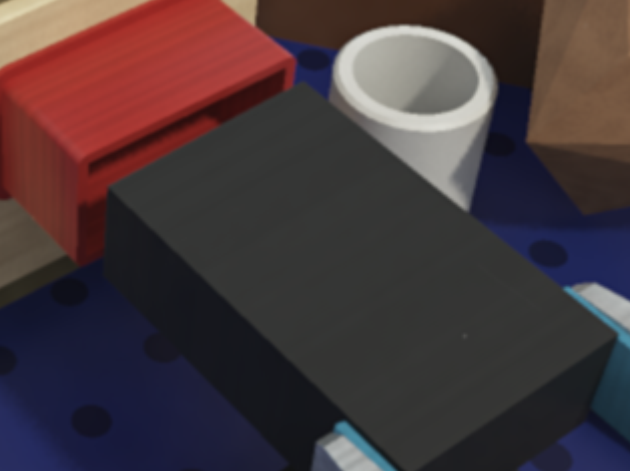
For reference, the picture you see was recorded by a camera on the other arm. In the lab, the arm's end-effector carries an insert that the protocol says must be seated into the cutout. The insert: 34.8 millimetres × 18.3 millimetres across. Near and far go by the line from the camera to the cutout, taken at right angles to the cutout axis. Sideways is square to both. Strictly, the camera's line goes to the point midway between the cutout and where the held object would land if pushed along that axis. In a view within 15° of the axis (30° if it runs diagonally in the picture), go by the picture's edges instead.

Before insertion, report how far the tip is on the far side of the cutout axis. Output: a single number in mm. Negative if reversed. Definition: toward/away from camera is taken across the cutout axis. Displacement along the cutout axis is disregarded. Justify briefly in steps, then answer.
Tip at [202, 177], cutout at [186, 161]
Gap along the axis ≈ 7.0 mm
Pushed straight in, it lands at [172, 149]
Its miss has a component of 18.7 px towards the camera
Scale that way ≈ 3.82 px/mm
Offset = 18.7 / 3.82 = 4.9 mm
So: -4.9

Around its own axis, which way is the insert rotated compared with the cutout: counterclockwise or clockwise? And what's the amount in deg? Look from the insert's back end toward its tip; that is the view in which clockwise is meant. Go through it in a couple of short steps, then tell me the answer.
Across its tip, its midline runs from [104, 231] to [295, 126]
Matched to the cutout, that would run from [104, 230] to [295, 127]
So it's rolled about 1° counterclockwise
So: 1 degree counterclockwise

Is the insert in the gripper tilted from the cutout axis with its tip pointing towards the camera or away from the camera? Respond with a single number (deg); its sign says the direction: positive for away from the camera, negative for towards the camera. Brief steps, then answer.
If it were straight, the insert would be seen about 58° from end-on
It's seen about 60° from end-on
Its back end leans 60 - 58 = 2° away from the camera, so its tip points towards the camera
So: -2

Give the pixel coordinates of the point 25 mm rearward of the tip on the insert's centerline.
[327, 289]

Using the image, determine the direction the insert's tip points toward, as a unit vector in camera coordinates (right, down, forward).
[-0.55, -0.56, 0.62]
